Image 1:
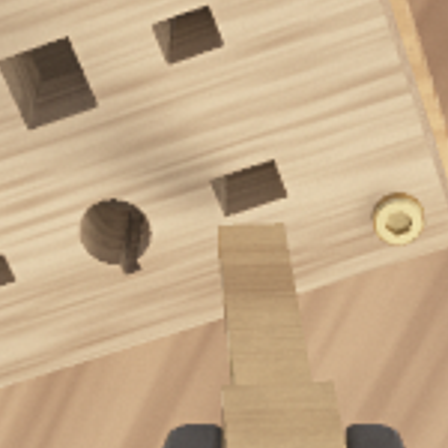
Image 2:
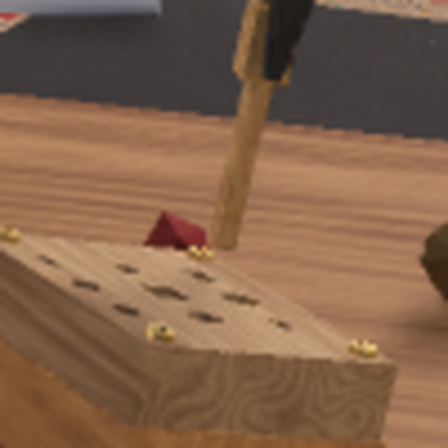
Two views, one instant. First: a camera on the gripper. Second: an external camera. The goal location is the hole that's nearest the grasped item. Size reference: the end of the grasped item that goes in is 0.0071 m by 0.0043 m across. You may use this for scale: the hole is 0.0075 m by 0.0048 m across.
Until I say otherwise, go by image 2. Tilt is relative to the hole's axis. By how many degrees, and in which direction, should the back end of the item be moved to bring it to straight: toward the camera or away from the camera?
4°, toward the camera
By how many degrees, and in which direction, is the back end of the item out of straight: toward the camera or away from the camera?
4°, away from the camera
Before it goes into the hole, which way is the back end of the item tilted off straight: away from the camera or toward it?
The back end is tilted 4° away from the camera.
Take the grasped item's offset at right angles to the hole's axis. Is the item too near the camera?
No
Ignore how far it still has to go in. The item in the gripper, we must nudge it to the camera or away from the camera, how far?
To the camera, 1.1 mm.
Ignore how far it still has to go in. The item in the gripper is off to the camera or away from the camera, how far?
Away from the camera, 1.1 mm.
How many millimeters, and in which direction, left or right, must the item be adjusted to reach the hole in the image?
2.8 mm, left
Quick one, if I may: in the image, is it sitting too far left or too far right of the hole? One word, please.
right
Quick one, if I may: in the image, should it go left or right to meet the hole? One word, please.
left
